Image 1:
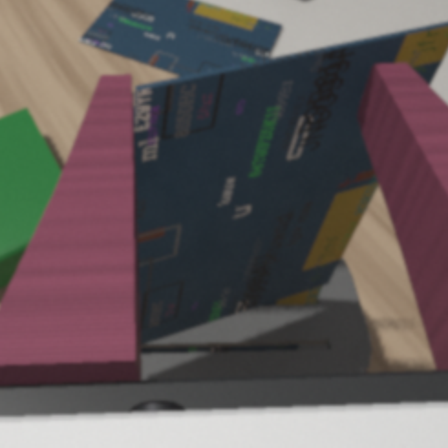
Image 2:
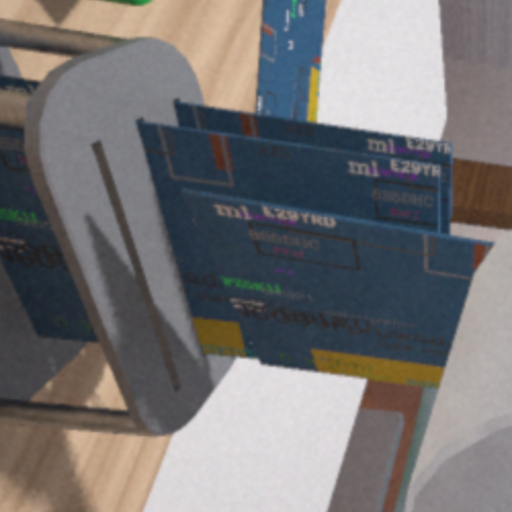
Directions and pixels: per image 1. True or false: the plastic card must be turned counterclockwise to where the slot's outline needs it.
False

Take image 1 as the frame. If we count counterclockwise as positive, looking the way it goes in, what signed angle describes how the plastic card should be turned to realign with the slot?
-17°

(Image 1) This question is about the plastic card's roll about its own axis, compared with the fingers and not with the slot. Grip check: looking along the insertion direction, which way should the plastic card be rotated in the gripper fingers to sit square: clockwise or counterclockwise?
Clockwise

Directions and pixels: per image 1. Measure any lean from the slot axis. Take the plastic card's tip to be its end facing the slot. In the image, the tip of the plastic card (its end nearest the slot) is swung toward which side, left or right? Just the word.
left

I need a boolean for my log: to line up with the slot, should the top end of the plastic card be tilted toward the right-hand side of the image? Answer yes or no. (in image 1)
no

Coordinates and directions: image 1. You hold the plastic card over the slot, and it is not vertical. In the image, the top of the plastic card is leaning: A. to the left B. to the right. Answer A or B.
B

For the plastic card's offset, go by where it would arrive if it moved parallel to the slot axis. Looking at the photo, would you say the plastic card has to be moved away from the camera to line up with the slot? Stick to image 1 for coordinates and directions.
No

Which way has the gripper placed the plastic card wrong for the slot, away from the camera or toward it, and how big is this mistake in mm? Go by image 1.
Away from the camera, 2 mm.

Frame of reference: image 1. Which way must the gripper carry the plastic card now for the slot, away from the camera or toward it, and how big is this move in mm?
Toward the camera, 2 mm.

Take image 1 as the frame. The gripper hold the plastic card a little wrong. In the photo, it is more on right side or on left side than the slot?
Right side
